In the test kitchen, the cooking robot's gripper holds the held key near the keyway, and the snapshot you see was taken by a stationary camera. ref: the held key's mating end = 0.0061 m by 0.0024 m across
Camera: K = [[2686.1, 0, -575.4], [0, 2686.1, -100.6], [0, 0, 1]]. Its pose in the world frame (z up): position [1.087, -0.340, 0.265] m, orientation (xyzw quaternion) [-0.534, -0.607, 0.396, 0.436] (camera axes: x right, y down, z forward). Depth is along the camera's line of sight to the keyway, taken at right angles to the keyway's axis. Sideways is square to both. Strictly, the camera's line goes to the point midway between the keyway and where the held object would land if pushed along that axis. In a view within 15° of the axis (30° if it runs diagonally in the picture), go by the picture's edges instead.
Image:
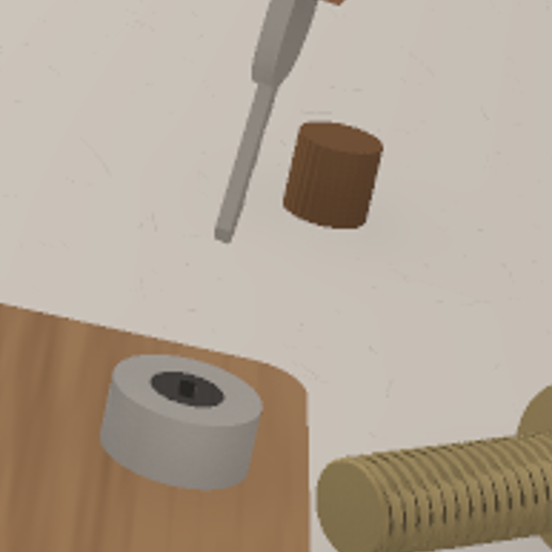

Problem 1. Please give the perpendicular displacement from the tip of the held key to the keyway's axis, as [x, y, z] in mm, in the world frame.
[-8.7, 2.3, 0.0]
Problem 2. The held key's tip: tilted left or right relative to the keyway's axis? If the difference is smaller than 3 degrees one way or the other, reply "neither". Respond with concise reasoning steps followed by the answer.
Tip at (222, 239)
30 mm back along its center line: (274, 69)
If it were straight, that would be at (260, 65)
The difference has a component of 14.0 px right
At about 6.72 px/mm, that's 14.0 / 6.72 = 2.1 mm
Its back end leans asin(2.1 / 30) = 4° that way, so its tip points left
Final answer: Left
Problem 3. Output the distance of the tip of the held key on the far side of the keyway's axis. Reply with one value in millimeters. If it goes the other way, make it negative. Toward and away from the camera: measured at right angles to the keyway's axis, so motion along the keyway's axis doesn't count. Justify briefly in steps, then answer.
Tip at (222, 239), keyway at (187, 389)
Gap along the axis ≈ 31.2 mm
Pushed straight in, it lands at (185, 413)
Its miss has a component of 23.5 px closer to the camera
Scale that way ≈ 2.62 px/mm
Offset = 23.5 / 2.62 = 9.0 mm
Final answer: -9.0
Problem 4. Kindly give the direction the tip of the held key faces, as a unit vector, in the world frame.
[-0.03, -0.06, -1.00]
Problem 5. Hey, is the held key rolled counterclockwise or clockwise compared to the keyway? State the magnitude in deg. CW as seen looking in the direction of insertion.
Can't tell exactly from this view: somewhere between 22 degrees clockwise and 12 degrees counterclockwise. A closer look or another angle would help.
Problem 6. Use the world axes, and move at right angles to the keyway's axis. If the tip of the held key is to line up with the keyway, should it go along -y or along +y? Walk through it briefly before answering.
Move right ≈ -0.4 mm, along [0.30, 0.95, 0.00]
Move farther from the camera ≈ 9.0 mm, along [-0.95, 0.30, 0.00]
y: -0.4 × 0.95 + 9.0 × 0.3 = 2.3 mm
Final answer: +y
